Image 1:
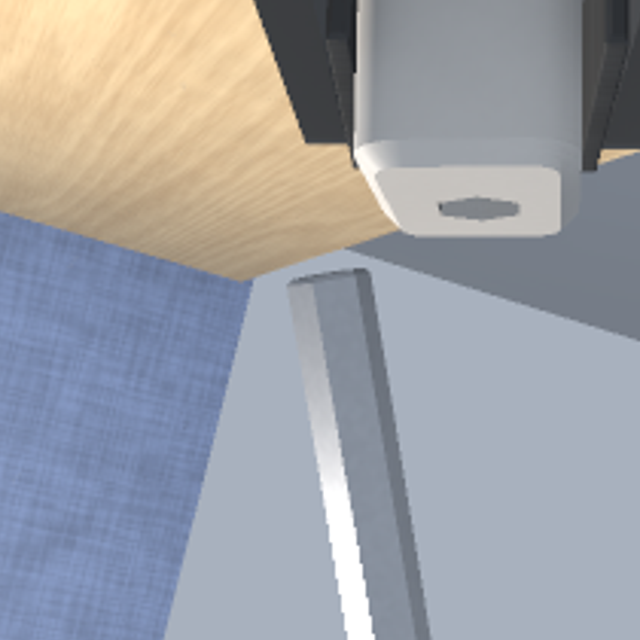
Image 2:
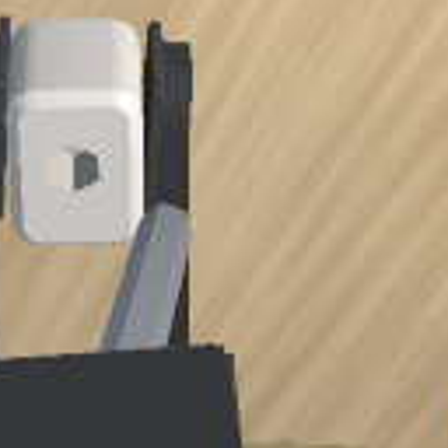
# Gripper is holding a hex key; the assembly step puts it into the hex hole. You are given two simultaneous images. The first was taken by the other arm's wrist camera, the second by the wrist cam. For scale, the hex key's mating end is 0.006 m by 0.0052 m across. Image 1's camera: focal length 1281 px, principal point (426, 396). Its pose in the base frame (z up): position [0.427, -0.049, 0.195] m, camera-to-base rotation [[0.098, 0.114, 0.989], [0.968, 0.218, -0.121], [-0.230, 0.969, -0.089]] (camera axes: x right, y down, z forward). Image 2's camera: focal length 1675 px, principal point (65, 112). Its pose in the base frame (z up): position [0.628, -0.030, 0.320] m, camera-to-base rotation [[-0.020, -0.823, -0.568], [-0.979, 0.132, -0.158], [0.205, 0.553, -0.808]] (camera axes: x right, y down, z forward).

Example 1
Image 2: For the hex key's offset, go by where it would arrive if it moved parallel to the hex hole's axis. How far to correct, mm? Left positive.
10.2 mm

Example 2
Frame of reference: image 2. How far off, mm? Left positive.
-10.2 mm

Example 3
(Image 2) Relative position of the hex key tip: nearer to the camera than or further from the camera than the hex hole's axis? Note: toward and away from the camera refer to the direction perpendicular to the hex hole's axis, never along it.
Further

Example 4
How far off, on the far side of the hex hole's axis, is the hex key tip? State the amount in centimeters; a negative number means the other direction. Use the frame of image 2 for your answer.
0.41

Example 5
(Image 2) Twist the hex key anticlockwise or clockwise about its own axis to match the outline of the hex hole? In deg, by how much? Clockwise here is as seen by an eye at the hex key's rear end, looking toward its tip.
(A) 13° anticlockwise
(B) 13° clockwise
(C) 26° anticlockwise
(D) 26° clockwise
B

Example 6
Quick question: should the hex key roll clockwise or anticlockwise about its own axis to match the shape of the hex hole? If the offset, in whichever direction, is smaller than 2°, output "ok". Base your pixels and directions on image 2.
Clockwise

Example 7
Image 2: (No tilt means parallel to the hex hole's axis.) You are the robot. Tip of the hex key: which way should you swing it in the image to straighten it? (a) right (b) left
b

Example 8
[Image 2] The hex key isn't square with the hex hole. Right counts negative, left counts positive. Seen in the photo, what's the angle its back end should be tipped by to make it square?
-8°

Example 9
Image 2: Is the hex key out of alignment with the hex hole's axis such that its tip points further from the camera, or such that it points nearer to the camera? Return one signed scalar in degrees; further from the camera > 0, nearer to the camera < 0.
16

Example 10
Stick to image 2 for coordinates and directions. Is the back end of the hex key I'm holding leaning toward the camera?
Yes.
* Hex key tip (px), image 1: (327, 273)
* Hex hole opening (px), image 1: (479, 209)
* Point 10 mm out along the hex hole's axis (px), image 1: (477, 346)
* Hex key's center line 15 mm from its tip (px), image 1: (363, 482)
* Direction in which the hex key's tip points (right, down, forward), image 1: [-0.16, -0.98, -0.14]
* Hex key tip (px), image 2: (166, 225)
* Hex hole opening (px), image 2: (72, 168)
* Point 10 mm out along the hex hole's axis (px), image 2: (72, 224)
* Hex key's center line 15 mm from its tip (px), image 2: (150, 282)
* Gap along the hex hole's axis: 0.55 cm
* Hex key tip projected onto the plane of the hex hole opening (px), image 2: (164, 195)
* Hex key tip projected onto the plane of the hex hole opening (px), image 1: (330, 196)

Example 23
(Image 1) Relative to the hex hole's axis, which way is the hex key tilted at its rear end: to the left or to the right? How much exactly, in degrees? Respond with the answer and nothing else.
10° right

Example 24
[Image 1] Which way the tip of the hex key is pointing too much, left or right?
It points too much to the left.
